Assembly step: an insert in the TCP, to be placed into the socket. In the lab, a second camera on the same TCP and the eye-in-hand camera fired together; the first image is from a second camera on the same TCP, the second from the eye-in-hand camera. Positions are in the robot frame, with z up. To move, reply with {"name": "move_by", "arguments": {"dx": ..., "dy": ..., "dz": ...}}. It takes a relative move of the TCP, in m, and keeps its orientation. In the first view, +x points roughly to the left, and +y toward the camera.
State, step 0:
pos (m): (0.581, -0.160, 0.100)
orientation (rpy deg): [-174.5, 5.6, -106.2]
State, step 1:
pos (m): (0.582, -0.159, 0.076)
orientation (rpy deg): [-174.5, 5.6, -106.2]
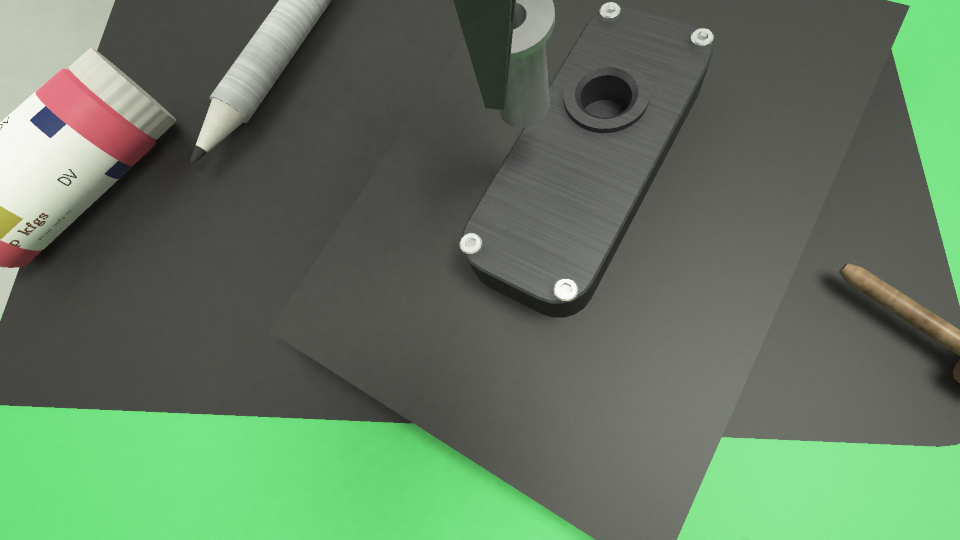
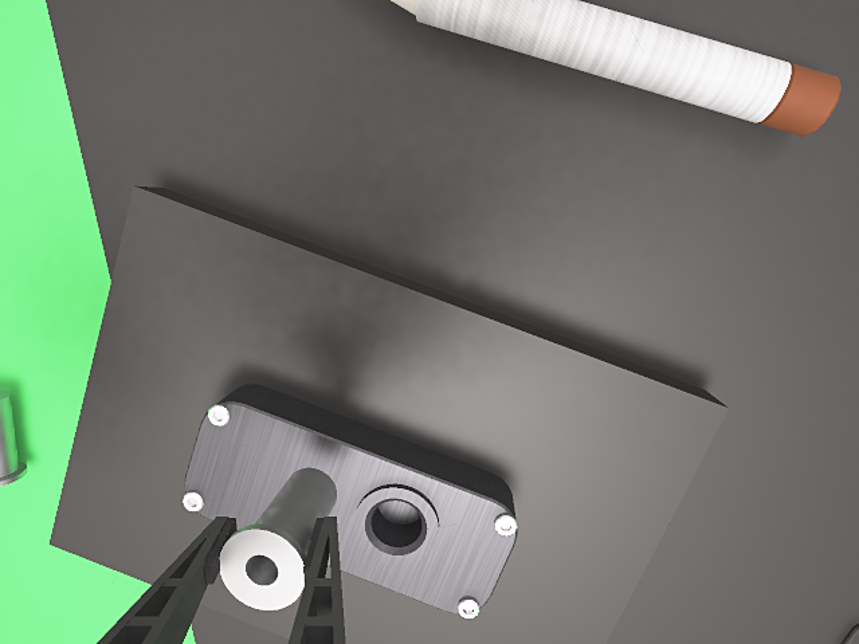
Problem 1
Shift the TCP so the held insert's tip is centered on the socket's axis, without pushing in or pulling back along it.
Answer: {"name": "move_by", "arguments": {"dx": -0.026, "dy": -0.013, "dz": 0.000}}

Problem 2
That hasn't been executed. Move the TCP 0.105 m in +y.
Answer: {"name": "move_by", "arguments": {"dx": 0.000, "dy": 0.105, "dz": 0.000}}

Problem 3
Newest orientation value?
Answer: [-174.5, 5.6, -106.2]

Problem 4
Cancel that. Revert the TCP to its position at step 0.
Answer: {"name": "move_by", "arguments": {"dx": -0.001, "dy": -0.001, "dz": 0.024}}
